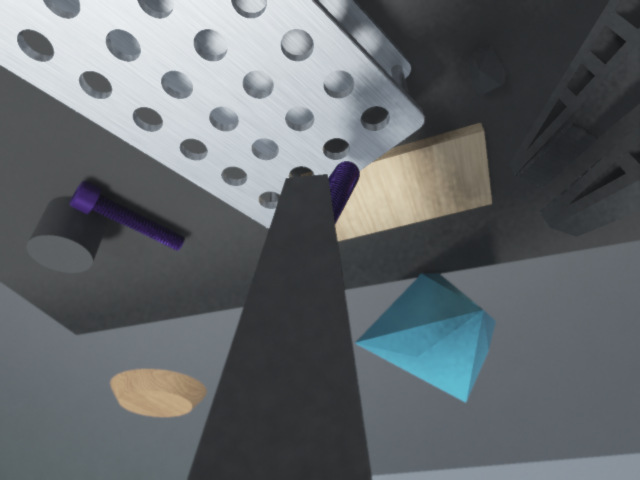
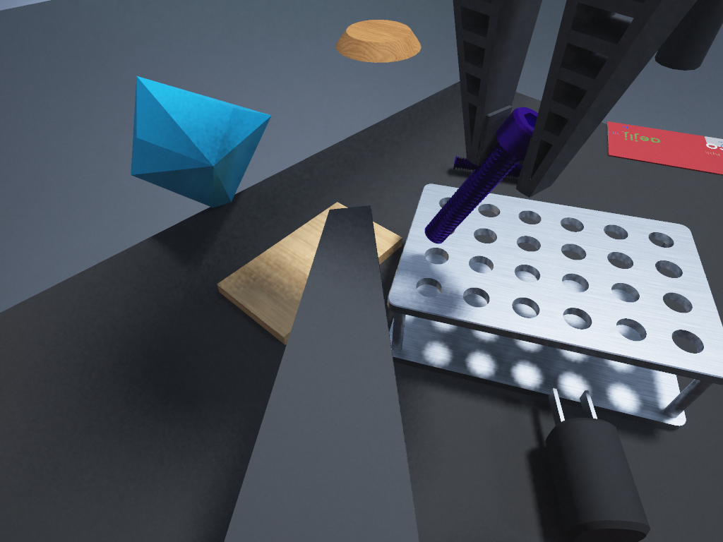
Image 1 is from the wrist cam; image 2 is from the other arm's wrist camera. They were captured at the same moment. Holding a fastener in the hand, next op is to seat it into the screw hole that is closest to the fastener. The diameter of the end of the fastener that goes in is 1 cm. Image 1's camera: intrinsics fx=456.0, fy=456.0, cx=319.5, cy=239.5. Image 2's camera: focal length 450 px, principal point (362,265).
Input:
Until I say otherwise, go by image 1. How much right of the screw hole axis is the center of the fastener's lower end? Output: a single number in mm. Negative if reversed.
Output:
3.6

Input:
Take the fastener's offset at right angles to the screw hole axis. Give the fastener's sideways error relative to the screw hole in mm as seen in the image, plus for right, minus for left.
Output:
+3.6 mm

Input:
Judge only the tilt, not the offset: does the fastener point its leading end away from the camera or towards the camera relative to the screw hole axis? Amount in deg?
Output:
away, 21.2°

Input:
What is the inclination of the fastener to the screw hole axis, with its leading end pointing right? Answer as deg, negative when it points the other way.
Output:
14.1

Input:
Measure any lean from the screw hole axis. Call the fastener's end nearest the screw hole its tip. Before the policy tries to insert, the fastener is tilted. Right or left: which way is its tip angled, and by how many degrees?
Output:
Right, 14.1 degrees
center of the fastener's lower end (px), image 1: (347,173)
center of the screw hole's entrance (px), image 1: (336,149)
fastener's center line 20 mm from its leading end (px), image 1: (334,194)
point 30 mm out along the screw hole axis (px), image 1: (339,203)
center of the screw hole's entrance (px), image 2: (436,255)
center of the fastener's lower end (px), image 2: (434,234)
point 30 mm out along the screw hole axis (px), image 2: (445,202)
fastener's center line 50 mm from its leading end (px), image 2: (510,149)
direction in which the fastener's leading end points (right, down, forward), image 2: [-0.40, 0.52, 0.75]
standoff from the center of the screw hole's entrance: 14.4 mm
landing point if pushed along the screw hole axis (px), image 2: (430,259)
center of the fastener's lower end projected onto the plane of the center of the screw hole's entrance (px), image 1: (345,148)
